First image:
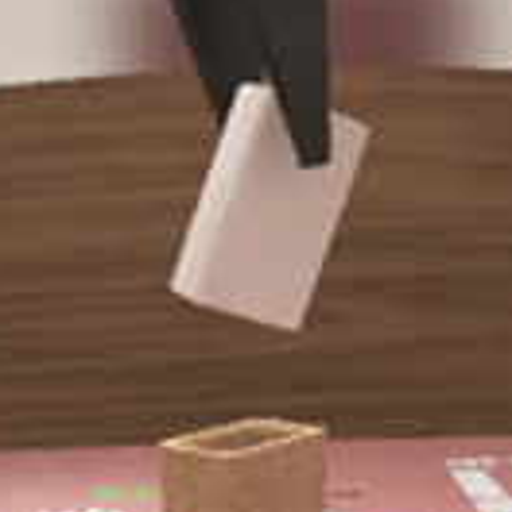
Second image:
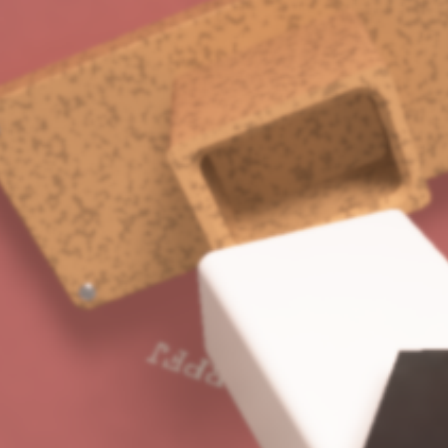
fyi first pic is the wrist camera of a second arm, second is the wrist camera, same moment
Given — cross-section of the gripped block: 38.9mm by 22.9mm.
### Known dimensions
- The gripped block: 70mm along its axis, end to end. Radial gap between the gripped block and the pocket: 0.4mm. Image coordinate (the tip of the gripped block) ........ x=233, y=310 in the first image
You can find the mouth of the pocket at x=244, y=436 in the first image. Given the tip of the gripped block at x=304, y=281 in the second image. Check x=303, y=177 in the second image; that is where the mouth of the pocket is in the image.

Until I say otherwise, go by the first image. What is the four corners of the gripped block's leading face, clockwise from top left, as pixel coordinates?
x=170, y=289, x=265, y=317, x=297, y=332, x=197, y=303
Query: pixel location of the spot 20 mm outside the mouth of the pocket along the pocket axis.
x=242, y=377
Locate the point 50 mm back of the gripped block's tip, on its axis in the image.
x=285, y=164
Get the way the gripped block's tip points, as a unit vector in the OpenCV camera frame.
[-0.33, 0.91, 0.26]
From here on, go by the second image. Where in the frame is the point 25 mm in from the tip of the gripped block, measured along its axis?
x=366, y=366
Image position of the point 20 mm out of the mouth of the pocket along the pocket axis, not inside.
x=312, y=215
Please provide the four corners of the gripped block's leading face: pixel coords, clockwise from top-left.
x=200, y=256, x=399, y=209, x=392, y=303, x=209, y=353
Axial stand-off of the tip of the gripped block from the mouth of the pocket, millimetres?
42.4 mm
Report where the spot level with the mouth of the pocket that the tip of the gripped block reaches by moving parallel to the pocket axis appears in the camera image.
x=287, y=191
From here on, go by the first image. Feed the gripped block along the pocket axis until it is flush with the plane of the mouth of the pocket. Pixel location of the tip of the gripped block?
x=238, y=439
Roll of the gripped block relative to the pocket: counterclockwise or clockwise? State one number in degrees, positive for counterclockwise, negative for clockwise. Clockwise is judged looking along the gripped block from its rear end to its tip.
-19
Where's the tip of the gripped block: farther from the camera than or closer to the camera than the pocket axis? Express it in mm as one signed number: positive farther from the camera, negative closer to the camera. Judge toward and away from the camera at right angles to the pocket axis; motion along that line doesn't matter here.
-4.2
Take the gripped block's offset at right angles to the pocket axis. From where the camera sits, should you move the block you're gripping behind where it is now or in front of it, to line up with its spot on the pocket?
Behind
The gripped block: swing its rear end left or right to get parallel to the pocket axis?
Left
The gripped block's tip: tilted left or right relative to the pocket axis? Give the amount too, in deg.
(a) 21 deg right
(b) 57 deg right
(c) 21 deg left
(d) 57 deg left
c
